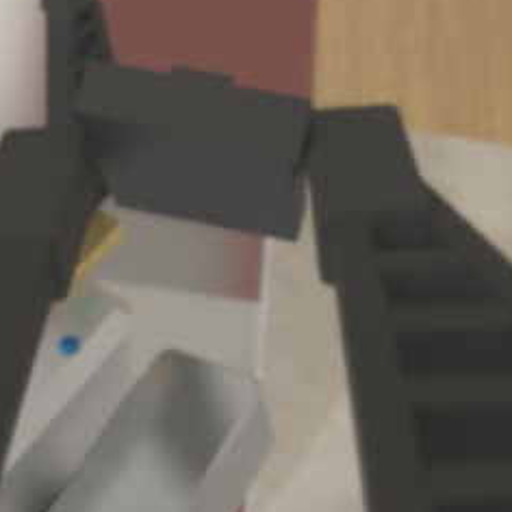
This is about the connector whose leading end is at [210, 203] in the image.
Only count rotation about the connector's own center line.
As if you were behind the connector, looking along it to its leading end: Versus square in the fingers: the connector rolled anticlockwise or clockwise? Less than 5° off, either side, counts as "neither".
clockwise
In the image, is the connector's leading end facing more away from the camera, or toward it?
away
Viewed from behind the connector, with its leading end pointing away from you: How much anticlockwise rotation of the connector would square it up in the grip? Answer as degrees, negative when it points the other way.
16
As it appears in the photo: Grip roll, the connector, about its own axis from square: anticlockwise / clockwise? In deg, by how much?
clockwise, 16°
